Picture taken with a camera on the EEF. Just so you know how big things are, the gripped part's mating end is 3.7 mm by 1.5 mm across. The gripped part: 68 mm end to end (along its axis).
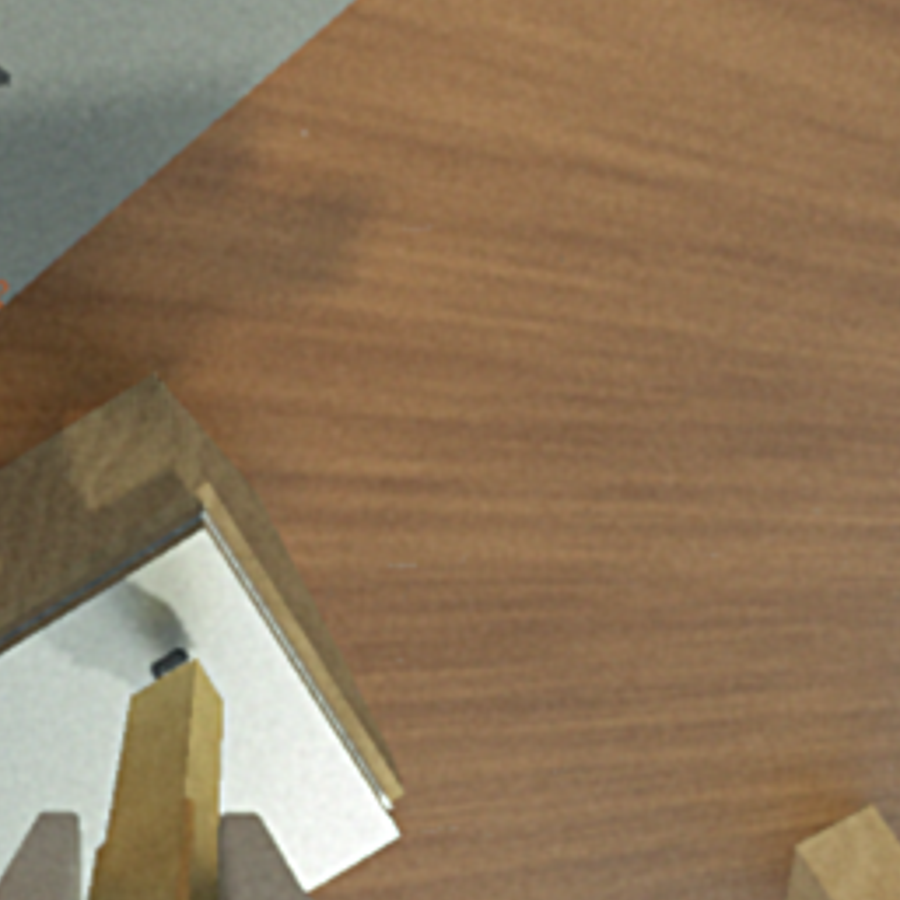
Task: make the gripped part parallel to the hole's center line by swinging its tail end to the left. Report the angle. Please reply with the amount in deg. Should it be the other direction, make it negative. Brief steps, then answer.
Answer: Leading end at (180, 672)
30 mm back along its center line: (162, 827)
If it were straight, that would be at (179, 817)
The difference has a component of 16.4 px to the left
At about 12.34 px/mm, that's 16.4 / 12.34 = 1.3 mm
Its tail end leans asin(1.3 / 30) = 2° that way, so its leading end points to the right
Final answer: -2

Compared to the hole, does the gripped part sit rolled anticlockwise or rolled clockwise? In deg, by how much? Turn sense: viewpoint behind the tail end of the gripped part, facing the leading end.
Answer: clockwise, 1°

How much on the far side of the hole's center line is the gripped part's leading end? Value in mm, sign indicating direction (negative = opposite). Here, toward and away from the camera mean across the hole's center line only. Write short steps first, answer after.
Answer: Leading end at (180, 672), hole at (169, 664)
Gap along the axis ≈ 2.6 mm
Pushed straight in, it lands at (180, 662)
Its miss has a component of 2.3 px nearer to the camera
Scale that way ≈ 9.82 px/mm
Offset = 2.3 / 9.82 = 0.2 mm
Final answer: -0.2

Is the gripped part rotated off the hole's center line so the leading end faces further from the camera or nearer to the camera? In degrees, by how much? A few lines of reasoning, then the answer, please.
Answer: If it were straight, the gripped part would be seen about 21° from end-on
It's seen about 23° from end-on
Its tail end leans 23 - 21 = 2° further from the camera, so its leading end points nearer to the camera
Final answer: nearer, 2°

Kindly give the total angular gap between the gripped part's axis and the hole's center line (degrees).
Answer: 3°
